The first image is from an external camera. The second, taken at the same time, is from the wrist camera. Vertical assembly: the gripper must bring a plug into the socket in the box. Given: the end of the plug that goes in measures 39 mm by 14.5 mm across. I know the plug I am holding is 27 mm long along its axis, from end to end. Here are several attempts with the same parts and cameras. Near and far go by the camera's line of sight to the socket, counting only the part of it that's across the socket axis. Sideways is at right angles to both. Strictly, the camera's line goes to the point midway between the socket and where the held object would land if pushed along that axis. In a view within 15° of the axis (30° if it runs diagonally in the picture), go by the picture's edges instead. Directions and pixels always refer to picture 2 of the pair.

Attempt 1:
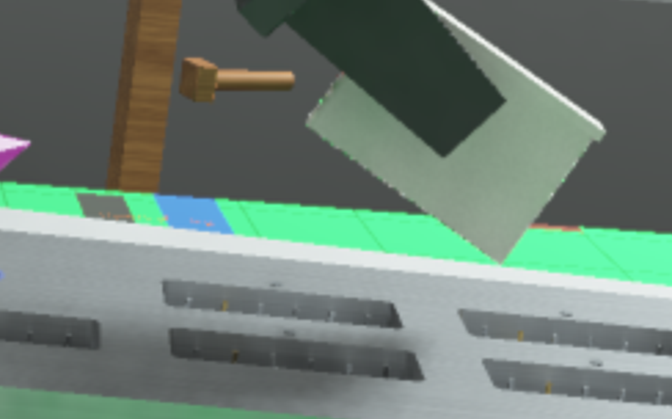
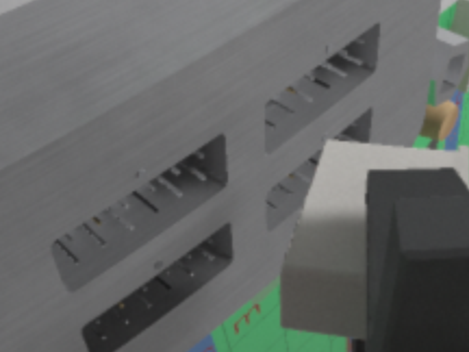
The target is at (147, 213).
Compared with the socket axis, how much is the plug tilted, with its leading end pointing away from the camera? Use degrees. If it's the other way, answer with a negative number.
-13

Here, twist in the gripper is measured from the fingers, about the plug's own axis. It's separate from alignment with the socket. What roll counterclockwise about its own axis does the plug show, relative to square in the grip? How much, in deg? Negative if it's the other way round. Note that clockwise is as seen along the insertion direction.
-11

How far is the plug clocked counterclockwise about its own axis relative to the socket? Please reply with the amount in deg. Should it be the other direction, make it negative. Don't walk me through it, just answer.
-11

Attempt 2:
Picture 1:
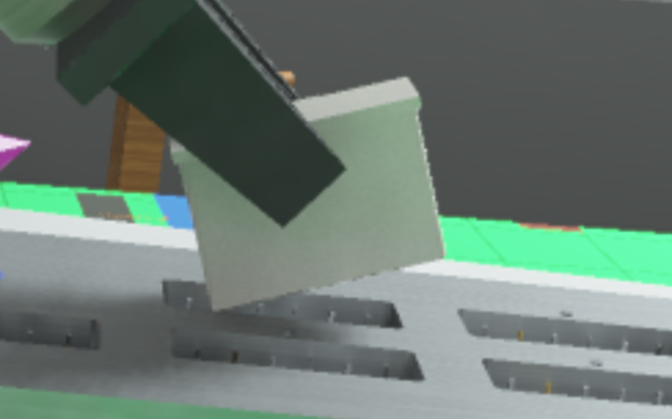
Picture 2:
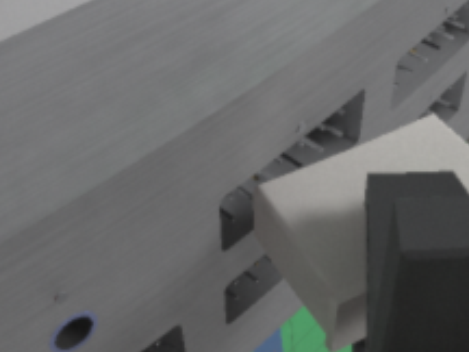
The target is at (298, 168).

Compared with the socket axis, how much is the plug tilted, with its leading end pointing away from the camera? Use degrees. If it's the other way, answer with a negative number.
+13

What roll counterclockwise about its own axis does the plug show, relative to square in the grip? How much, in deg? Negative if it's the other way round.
0

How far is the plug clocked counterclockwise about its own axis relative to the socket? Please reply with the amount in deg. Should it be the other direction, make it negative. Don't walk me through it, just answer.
0
